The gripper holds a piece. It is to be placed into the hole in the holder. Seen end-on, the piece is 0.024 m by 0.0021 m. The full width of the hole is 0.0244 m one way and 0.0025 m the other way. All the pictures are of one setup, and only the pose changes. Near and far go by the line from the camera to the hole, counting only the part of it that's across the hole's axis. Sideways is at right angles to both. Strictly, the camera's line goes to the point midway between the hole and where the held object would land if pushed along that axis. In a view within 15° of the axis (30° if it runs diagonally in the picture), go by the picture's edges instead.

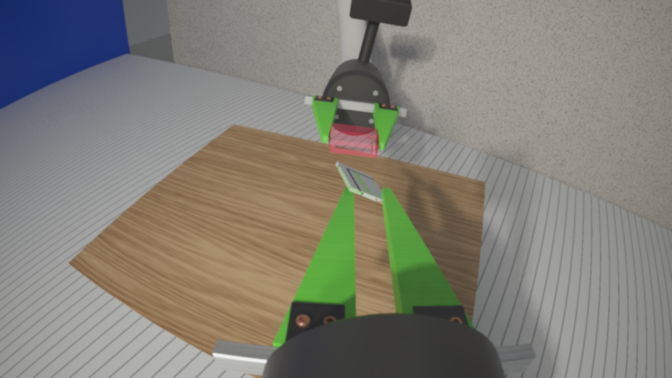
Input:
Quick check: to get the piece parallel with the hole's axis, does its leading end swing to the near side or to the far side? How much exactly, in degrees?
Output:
Far side, 2°
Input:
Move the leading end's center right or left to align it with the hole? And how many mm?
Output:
Right, 0.7 mm
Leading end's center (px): (353, 170)
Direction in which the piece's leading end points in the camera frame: [-0.24, -0.47, 0.85]

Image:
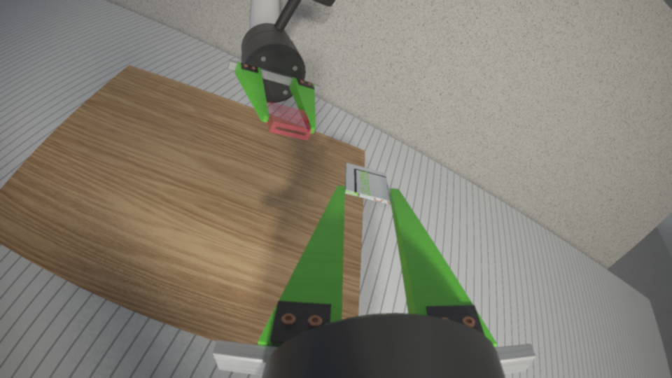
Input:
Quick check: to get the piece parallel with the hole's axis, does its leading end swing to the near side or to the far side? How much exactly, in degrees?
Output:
Near side, 17°
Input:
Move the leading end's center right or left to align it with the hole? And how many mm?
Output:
Left, 33.2 mm
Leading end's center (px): (365, 169)
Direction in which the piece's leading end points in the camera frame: [0.02, -0.49, 0.87]

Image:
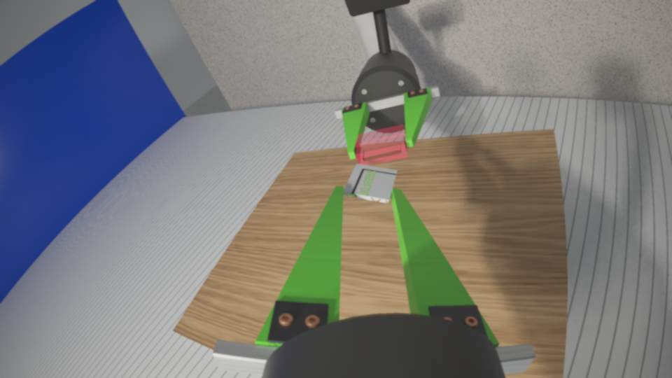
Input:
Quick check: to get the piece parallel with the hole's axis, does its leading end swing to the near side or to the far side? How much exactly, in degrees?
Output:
Far side, 2°
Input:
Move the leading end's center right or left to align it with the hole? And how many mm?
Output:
Right, 2.6 mm
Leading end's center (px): (376, 168)
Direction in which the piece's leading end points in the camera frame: [0.25, -0.51, 0.82]

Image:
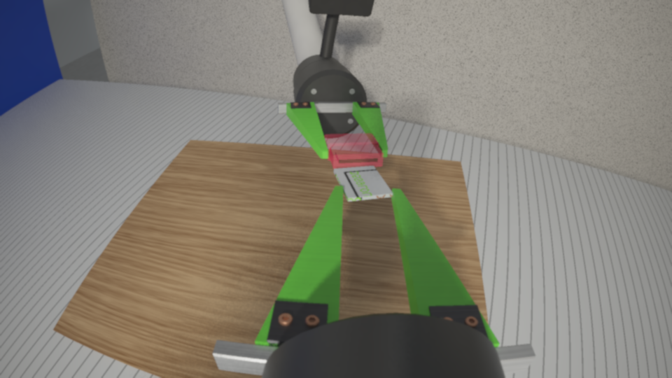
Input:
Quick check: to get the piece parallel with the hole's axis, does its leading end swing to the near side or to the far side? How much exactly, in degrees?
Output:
Far side, 2°
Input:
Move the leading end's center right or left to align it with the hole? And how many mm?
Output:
Right, 4.7 mm
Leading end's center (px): (353, 168)
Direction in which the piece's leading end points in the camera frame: [-0.25, -0.50, 0.83]

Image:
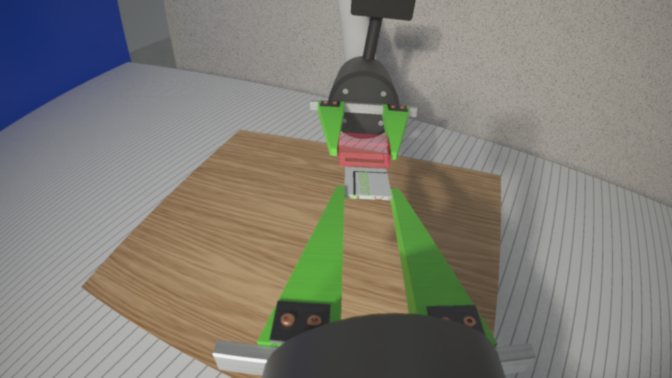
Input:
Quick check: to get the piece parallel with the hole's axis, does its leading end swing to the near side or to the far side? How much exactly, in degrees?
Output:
0°
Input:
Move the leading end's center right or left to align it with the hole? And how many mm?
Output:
0.0 mm
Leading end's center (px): (365, 169)
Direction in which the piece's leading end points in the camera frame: [0.02, -0.49, 0.87]

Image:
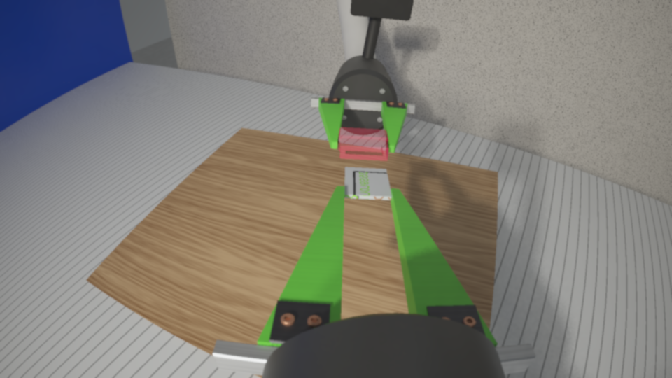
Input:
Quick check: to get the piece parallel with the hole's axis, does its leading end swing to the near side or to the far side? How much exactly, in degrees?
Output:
0°
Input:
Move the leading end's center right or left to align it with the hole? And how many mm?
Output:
0.0 mm
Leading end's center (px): (365, 169)
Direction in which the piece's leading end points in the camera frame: [0.02, -0.49, 0.87]

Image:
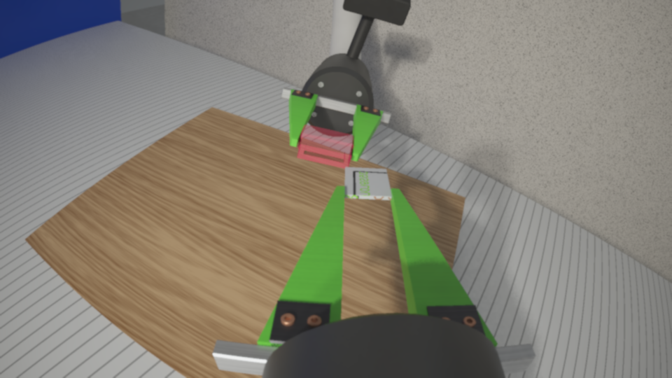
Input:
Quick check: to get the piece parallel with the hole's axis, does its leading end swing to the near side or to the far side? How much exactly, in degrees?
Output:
0°
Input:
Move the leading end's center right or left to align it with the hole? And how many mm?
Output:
Left, 24.5 mm
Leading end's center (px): (365, 169)
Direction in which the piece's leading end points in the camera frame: [0.02, -0.49, 0.87]

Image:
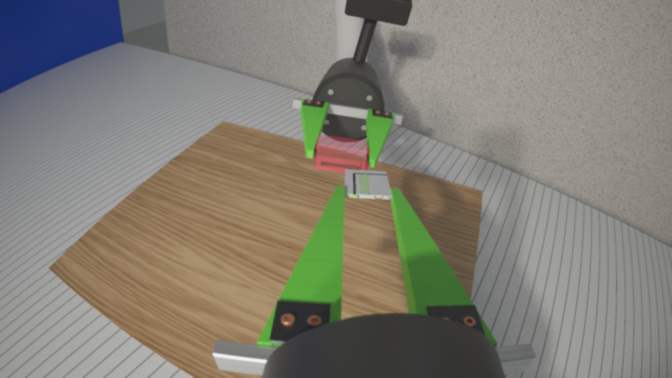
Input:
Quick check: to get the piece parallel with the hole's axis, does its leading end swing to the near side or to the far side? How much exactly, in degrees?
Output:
Near side, 4°
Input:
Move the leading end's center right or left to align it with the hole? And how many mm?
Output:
Left, 14.2 mm
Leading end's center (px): (365, 171)
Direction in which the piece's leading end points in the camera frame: [0.01, -0.43, 0.90]
